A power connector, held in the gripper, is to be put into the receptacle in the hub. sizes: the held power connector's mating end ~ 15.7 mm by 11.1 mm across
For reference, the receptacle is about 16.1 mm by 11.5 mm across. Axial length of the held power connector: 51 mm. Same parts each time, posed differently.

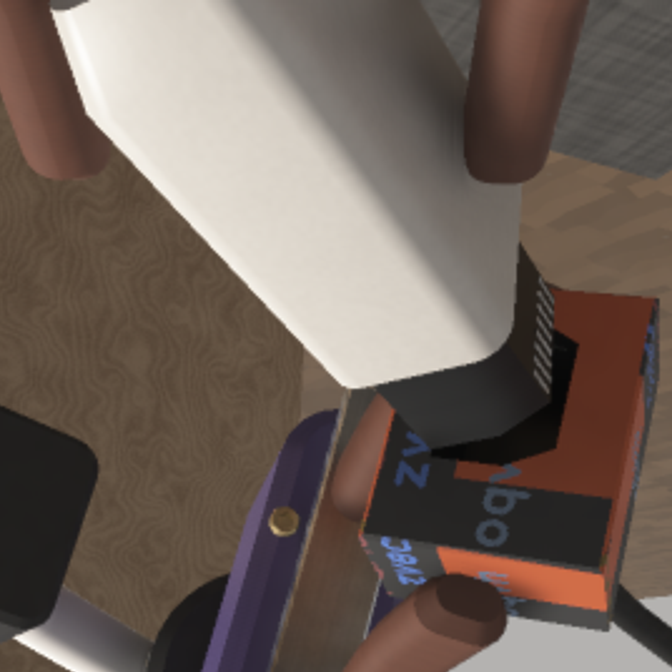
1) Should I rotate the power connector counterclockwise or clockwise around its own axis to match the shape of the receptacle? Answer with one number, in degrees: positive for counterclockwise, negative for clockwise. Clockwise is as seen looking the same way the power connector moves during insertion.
-10
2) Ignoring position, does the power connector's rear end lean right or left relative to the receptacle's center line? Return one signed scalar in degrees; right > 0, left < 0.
-16
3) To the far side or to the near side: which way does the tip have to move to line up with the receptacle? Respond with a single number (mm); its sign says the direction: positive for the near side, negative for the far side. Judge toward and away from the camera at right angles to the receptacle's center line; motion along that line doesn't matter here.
-2
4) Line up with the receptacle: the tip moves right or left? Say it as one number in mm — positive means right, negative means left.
1
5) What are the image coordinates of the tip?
(494, 363)

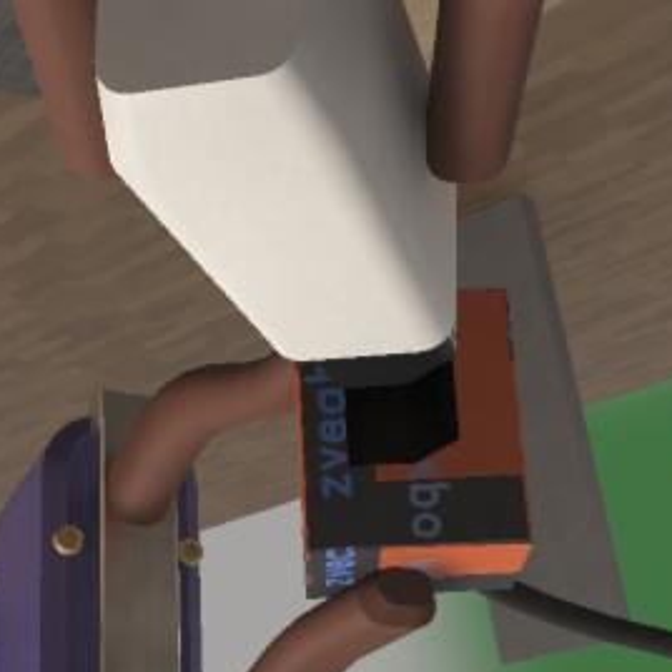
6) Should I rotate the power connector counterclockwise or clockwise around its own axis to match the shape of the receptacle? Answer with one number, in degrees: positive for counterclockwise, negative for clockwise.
5
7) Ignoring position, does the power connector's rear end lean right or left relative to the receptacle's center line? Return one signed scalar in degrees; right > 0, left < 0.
-15
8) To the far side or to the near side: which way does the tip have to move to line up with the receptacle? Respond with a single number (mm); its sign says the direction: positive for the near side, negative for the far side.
2
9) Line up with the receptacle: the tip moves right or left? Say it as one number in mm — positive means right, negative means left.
1
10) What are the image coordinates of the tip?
(397, 304)

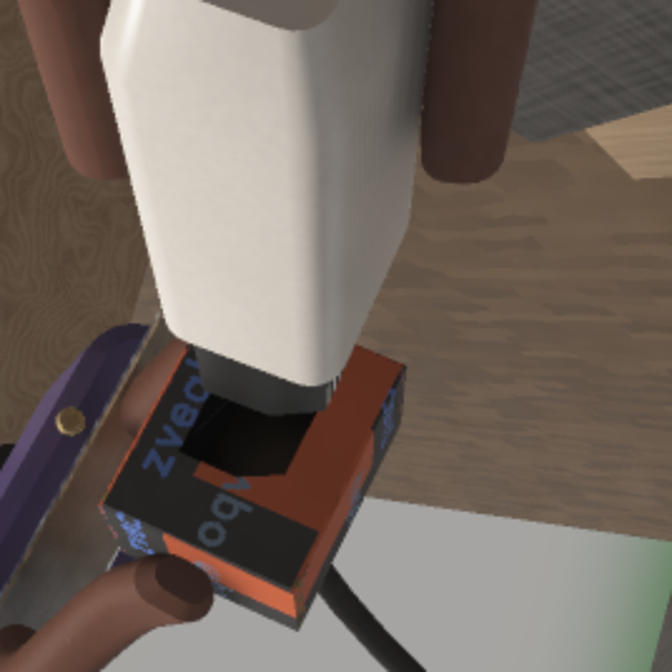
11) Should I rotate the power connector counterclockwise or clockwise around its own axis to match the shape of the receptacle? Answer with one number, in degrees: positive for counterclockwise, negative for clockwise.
-3
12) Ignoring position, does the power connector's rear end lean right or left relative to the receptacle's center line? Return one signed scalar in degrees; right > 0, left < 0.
1
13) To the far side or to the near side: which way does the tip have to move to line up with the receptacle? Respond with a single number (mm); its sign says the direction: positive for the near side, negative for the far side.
-2
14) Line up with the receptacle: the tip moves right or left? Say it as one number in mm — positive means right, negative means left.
-4
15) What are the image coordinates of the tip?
(292, 340)

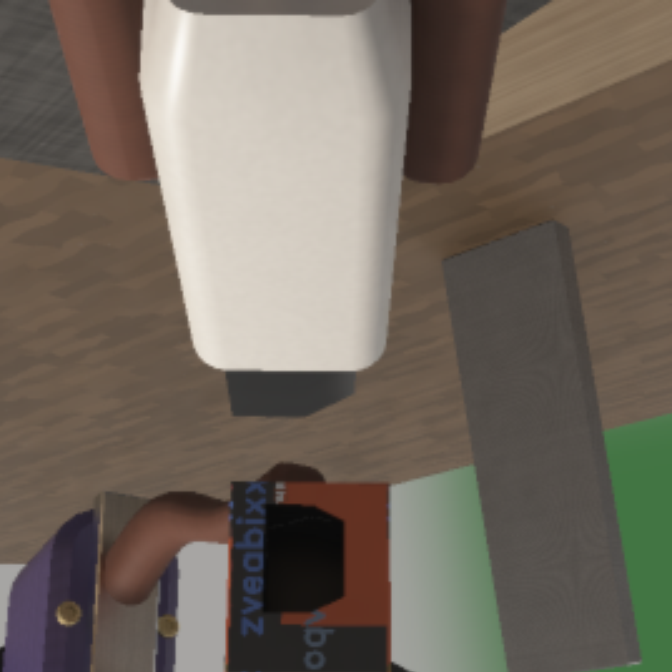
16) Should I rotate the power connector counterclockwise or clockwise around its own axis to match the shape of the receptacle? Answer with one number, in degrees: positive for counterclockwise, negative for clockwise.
0
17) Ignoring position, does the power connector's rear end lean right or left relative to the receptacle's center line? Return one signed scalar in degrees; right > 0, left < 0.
0
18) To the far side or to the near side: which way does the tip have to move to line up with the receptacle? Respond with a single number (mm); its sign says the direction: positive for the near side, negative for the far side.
0
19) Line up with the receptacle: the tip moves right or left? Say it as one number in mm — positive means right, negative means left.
0
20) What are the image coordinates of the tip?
(294, 340)
